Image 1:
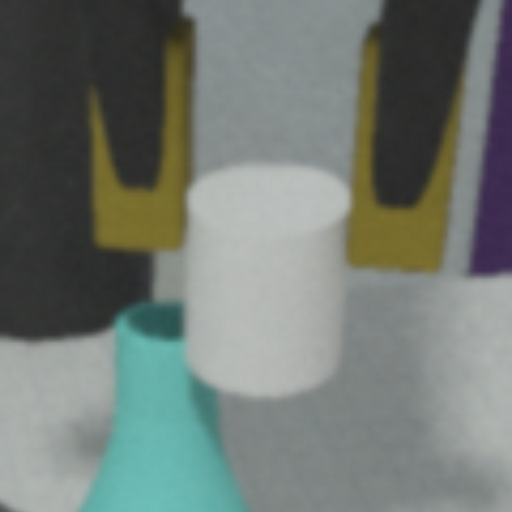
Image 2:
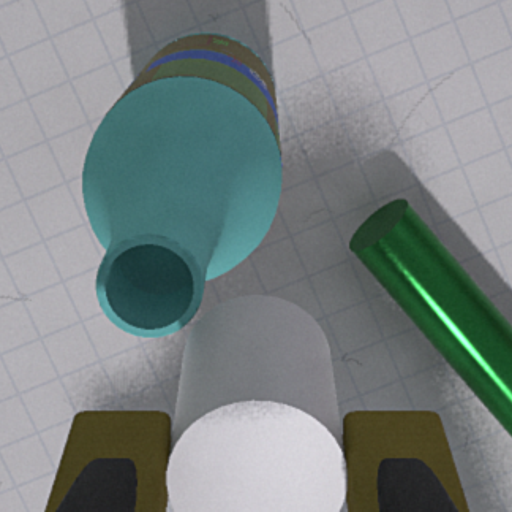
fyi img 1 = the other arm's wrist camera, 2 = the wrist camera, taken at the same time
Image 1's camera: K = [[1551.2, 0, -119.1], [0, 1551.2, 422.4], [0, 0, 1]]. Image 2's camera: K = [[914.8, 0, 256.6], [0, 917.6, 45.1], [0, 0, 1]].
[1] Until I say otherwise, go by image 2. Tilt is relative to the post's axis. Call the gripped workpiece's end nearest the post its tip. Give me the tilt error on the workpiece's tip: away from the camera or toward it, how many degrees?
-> Toward the camera, 6°
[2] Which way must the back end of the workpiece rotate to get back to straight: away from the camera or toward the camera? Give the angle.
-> Toward the camera, 6°
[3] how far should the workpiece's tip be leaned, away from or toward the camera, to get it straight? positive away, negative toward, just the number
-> +6°
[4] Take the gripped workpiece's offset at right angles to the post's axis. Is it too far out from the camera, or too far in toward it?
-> Too far out from the camera, 7.2 mm.
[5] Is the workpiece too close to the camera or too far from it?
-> Too far
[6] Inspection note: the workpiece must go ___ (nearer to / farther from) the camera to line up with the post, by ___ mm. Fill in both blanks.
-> Nearer to, 7.2 mm
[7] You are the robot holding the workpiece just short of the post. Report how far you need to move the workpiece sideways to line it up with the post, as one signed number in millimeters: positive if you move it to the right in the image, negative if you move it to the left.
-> -14.7 mm
